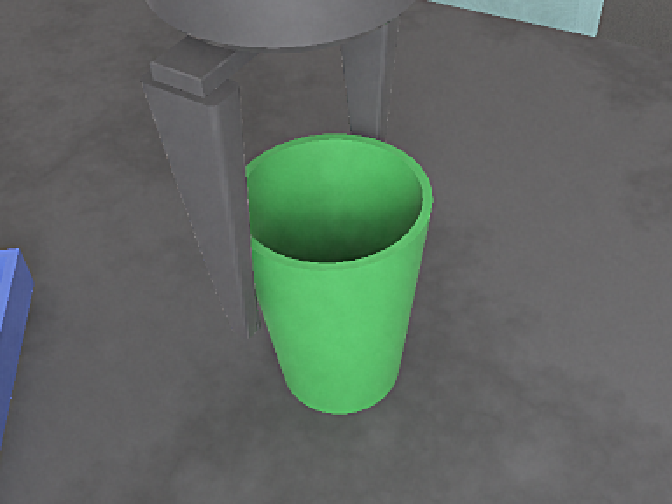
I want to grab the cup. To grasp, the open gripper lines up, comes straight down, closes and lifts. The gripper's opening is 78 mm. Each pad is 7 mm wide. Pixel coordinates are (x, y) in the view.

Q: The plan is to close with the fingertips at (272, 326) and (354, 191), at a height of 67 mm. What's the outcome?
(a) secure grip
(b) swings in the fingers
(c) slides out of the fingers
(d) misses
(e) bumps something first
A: a
